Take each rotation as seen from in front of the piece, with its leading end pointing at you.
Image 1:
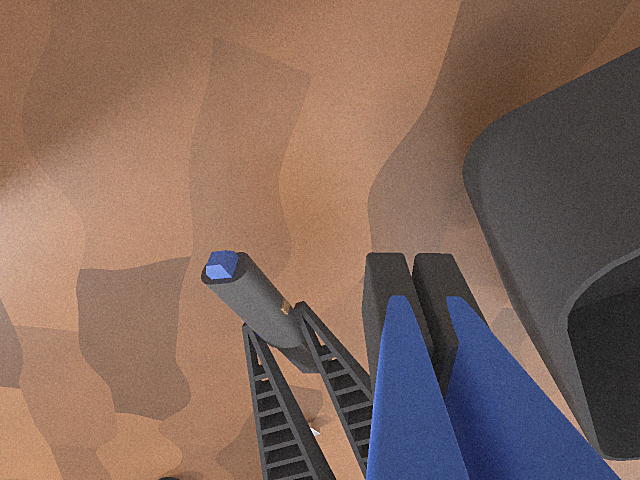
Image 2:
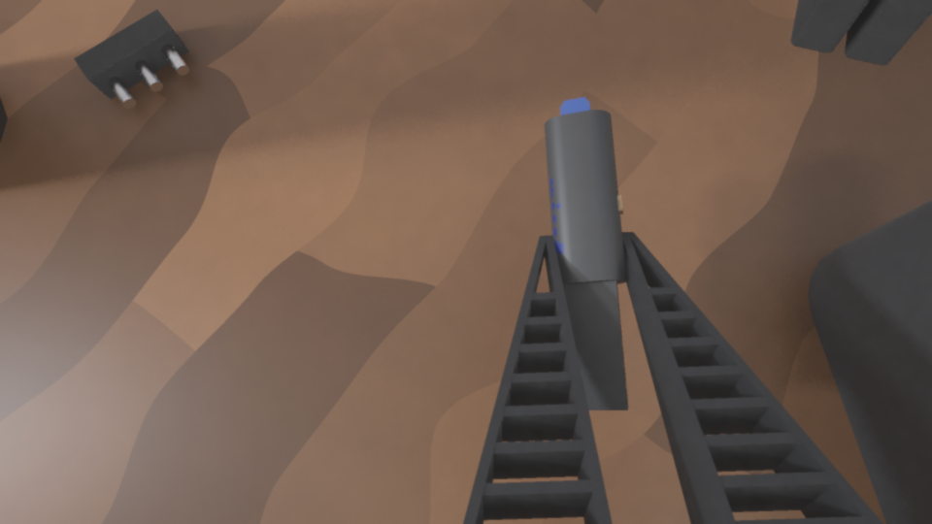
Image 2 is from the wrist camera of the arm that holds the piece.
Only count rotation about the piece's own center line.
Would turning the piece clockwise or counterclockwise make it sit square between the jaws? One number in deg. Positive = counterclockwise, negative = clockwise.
17
